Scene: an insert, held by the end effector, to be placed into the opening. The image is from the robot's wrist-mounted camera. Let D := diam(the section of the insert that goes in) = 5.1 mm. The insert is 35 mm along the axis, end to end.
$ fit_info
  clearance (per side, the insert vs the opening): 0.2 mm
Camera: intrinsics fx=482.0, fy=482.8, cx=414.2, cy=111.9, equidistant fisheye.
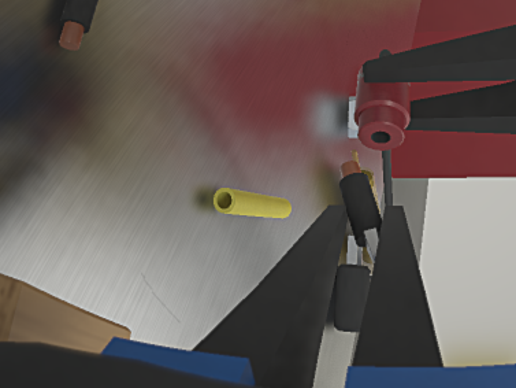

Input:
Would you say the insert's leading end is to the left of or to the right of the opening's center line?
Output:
Left

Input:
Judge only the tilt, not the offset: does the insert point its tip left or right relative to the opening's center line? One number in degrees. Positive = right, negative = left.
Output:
-18

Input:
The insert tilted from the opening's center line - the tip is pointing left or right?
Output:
Left

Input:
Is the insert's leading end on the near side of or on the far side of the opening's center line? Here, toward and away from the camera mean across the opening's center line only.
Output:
Near side
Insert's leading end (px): [349, 166]
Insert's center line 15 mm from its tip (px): [364, 215]
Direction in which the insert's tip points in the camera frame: [-0.31, -0.72, 0.62]
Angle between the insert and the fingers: 40°
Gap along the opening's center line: 11.5 mm
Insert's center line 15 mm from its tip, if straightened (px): [344, 217]
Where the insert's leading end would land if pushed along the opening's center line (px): [352, 131]
